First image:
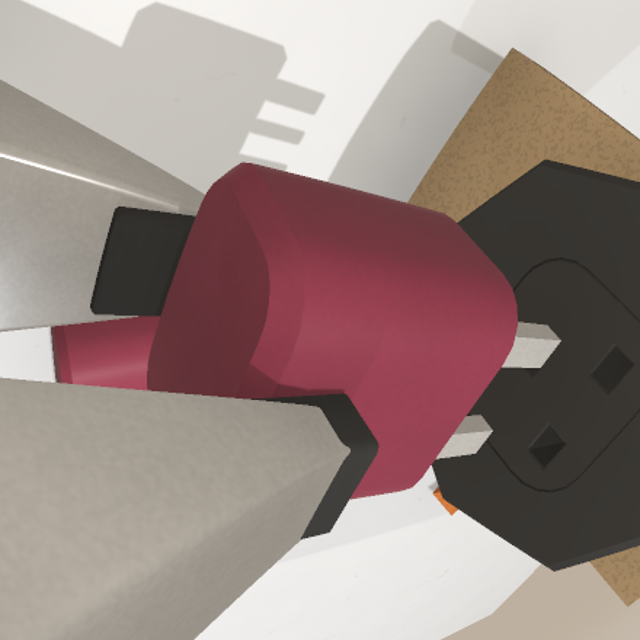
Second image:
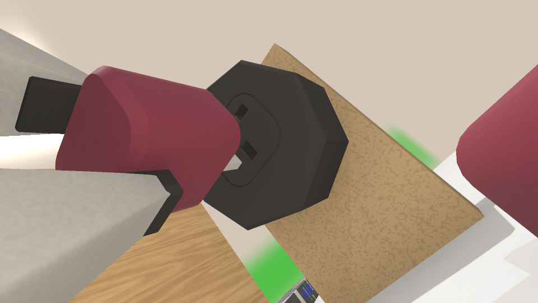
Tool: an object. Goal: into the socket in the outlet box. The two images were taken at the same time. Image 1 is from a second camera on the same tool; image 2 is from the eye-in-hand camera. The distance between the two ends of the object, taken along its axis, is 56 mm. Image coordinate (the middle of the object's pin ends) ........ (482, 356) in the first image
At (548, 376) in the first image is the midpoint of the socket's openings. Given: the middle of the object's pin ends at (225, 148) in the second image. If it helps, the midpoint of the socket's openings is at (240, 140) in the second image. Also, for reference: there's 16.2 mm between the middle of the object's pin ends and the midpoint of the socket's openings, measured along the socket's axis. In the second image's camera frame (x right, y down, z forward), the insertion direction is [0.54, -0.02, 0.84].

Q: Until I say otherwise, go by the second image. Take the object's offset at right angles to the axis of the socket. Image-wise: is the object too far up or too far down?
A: Too far down
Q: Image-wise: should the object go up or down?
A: Up
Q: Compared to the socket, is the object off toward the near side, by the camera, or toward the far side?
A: Toward the near side, 4 mm.
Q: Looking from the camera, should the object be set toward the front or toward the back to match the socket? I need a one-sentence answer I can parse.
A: It should be set toward the back.
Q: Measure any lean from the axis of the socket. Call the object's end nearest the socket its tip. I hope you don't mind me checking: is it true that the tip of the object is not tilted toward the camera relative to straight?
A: Yes
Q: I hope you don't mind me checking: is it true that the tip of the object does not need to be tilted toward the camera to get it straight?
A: No
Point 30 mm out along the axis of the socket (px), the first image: (448, 379)
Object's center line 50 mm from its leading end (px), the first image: (236, 346)
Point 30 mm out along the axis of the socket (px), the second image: (195, 139)
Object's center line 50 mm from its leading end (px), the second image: (111, 152)
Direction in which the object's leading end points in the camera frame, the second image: [0.51, -0.03, 0.86]
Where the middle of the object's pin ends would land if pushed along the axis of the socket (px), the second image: (246, 147)
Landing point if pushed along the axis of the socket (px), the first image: (532, 357)
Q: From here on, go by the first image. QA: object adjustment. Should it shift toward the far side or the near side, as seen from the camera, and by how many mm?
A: Near side, 4 mm
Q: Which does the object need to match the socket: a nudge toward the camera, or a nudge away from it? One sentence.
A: It needs a nudge toward the camera.
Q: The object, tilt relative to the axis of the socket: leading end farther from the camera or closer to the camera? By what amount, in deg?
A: Closer, 2°
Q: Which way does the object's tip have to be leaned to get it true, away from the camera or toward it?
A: Away
